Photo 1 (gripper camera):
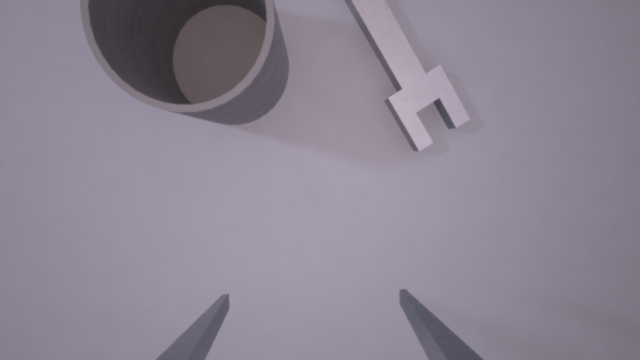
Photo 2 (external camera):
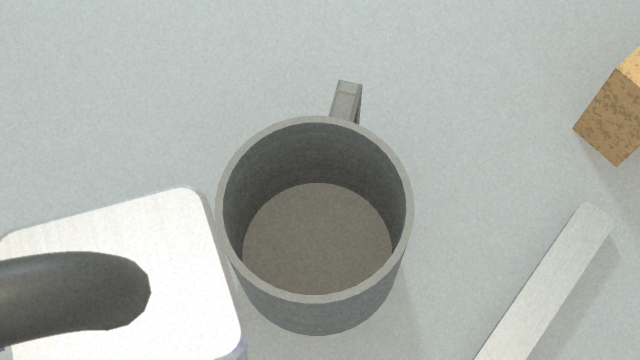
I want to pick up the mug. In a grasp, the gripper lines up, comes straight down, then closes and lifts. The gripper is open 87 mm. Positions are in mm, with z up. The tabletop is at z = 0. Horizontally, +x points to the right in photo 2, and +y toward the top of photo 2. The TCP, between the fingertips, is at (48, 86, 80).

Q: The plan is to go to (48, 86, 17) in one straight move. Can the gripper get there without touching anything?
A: Yes
